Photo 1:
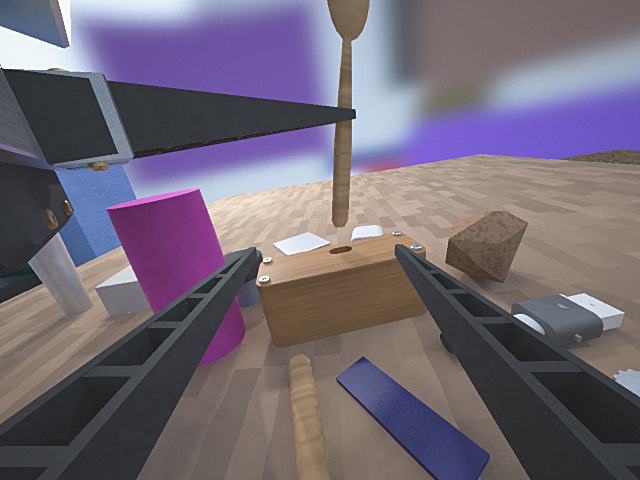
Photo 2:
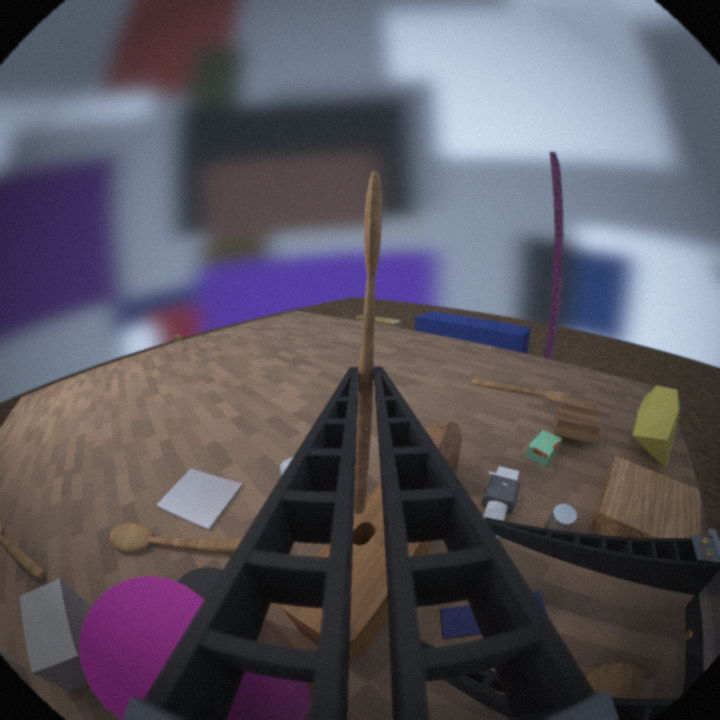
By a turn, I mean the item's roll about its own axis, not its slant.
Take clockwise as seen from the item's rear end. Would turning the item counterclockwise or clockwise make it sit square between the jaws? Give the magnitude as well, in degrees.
Counterclockwise, 5.5°
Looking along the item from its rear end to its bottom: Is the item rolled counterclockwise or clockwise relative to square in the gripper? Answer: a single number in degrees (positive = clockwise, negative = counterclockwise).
5.5
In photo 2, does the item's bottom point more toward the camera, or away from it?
Away
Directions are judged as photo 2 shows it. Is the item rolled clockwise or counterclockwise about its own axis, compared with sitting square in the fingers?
Clockwise
